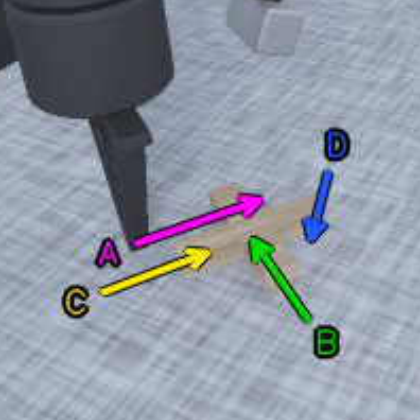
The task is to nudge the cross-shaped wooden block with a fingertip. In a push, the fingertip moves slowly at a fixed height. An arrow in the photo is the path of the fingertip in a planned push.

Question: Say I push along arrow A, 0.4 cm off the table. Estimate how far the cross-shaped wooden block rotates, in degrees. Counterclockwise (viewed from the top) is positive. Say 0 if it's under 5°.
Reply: -36
